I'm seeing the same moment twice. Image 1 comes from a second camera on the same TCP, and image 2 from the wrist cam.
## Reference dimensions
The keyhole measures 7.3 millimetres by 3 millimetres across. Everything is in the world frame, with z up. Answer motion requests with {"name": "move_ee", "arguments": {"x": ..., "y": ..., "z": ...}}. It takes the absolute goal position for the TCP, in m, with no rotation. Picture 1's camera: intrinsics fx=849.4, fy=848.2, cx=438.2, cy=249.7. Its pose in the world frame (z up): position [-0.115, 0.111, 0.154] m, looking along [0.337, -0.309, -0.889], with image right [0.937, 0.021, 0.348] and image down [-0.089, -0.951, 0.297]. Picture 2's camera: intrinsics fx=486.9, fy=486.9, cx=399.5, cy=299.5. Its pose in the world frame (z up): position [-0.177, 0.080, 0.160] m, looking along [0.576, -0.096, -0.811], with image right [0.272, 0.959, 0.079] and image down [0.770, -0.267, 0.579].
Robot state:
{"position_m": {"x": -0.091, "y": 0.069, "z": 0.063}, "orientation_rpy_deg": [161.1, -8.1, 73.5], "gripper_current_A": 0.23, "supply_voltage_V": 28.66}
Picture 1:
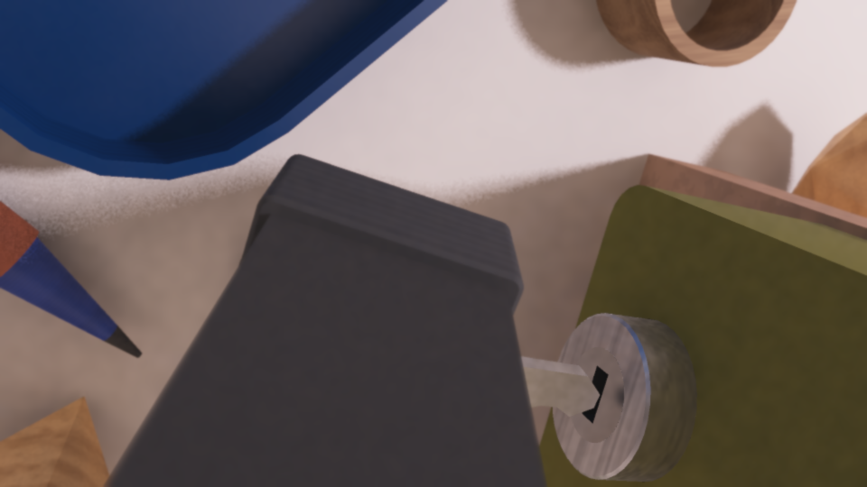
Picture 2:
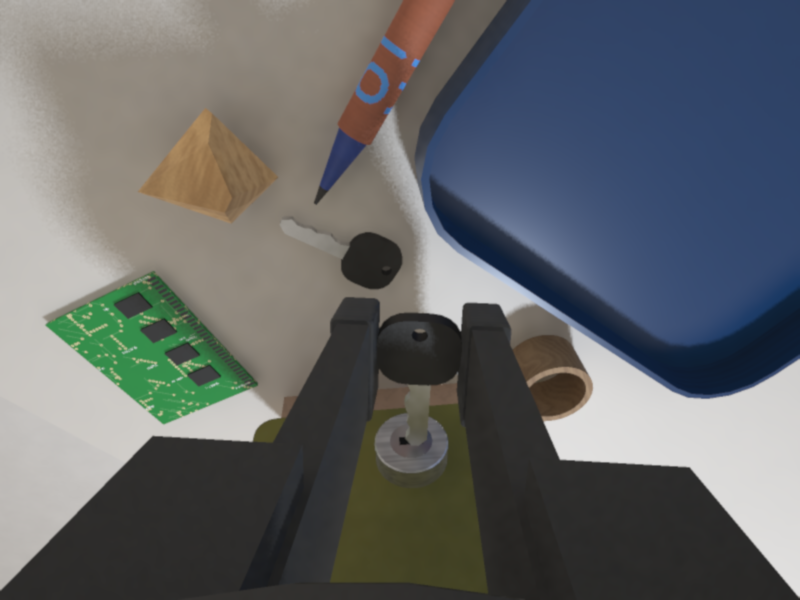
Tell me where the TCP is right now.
{"x": -0.091, "y": 0.069, "z": 0.063}
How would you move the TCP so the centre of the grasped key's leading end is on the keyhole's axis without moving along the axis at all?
{"name": "move_ee", "arguments": {"x": -0.091, "y": 0.068, "z": 0.060}}
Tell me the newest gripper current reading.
0.23 A
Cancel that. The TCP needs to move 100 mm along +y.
{"name": "move_ee", "arguments": {"x": -0.091, "y": 0.169, "z": 0.063}}
